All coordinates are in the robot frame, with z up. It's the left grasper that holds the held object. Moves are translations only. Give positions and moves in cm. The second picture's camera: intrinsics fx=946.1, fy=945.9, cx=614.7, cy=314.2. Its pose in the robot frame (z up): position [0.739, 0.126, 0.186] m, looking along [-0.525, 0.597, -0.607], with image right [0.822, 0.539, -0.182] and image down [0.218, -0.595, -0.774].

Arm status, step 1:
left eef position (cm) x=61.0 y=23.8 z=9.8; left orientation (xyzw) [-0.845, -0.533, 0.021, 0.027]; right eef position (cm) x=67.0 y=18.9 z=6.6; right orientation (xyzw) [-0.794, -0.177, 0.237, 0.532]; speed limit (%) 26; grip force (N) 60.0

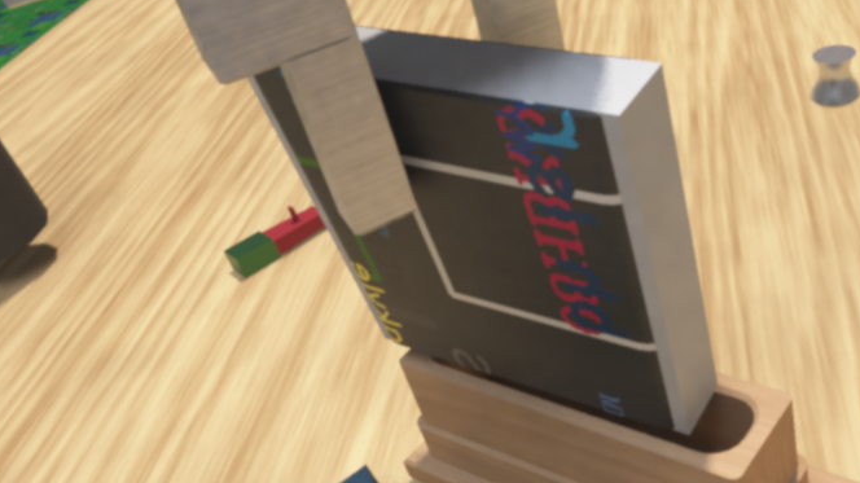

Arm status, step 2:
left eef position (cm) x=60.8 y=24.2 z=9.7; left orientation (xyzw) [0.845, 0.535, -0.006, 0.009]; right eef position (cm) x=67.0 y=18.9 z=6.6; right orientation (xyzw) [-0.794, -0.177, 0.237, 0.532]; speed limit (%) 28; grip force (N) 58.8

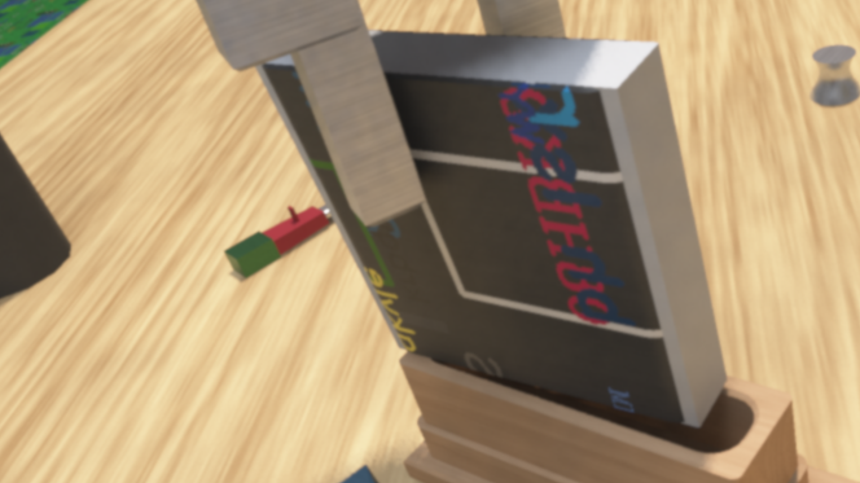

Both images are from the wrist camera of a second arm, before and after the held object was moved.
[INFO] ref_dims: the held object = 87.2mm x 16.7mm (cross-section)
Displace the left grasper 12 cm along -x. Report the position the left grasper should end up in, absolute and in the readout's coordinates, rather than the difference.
x=48.8 y=24.2 z=9.7
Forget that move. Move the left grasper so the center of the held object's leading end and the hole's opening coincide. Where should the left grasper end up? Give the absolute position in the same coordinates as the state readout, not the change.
x=61.7 y=24.2 z=9.6
